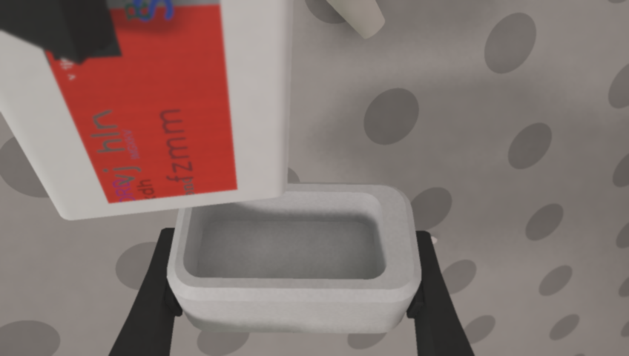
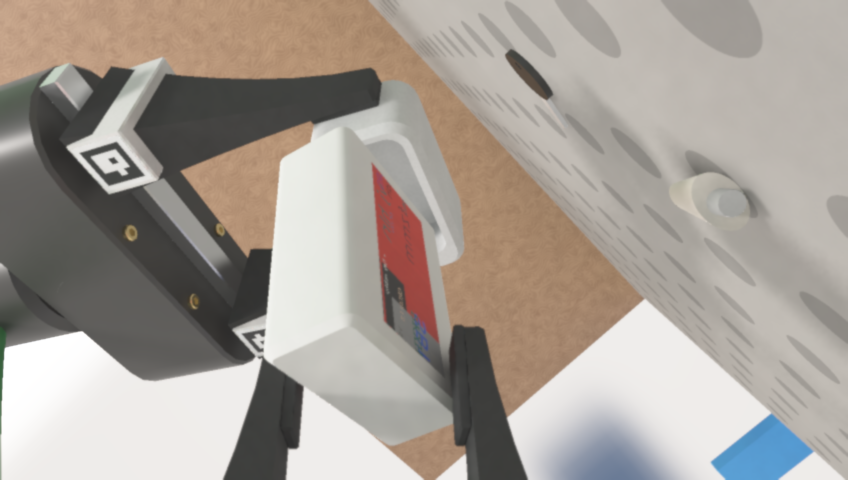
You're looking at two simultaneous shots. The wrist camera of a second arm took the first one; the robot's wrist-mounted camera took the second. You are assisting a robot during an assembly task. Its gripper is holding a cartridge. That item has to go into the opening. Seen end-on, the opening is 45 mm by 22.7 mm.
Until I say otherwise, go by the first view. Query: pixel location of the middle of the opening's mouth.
[286, 232]
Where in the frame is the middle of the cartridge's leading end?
[178, 174]
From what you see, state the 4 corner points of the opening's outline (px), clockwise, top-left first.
[195, 190], [379, 192], [389, 279], [179, 277]
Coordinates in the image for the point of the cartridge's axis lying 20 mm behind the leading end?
[160, 95]
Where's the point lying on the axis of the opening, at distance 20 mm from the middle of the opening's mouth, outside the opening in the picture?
[284, 181]
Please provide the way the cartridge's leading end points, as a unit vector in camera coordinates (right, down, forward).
[-0.06, 0.66, 0.75]
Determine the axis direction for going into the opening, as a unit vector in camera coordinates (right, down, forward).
[-0.02, 0.60, 0.80]
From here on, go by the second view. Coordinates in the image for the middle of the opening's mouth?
[388, 207]
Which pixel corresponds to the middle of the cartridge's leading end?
[362, 197]
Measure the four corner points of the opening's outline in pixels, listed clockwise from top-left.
[318, 159], [398, 135], [449, 250], [380, 267]
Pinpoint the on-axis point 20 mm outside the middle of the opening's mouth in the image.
[386, 258]
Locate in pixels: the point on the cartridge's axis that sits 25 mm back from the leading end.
[366, 274]
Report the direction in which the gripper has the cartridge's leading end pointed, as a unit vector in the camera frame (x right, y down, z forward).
[-0.10, -0.70, 0.71]
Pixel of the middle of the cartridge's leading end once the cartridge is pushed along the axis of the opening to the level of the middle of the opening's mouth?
[366, 149]
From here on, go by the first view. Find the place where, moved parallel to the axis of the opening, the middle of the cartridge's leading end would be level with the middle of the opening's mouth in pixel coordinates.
[195, 224]
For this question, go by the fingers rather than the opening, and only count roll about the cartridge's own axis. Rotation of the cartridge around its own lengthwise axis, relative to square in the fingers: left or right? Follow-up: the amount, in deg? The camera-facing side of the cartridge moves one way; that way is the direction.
32° right
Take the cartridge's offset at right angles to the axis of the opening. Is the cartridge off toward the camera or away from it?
away
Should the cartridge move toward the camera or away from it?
toward
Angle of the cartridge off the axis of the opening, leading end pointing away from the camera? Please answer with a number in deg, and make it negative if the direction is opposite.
-4
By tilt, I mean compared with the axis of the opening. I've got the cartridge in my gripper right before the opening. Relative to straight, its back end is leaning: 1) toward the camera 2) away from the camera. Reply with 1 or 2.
2
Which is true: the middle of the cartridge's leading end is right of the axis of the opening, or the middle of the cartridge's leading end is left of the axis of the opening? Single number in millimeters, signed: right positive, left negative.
-20
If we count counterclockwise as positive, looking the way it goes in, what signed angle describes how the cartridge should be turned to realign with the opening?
-11°
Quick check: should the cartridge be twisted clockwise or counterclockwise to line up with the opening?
clockwise
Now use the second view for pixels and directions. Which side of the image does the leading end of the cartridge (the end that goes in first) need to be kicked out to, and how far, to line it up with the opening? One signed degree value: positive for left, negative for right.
-5°
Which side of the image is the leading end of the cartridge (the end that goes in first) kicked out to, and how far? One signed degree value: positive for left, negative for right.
5°
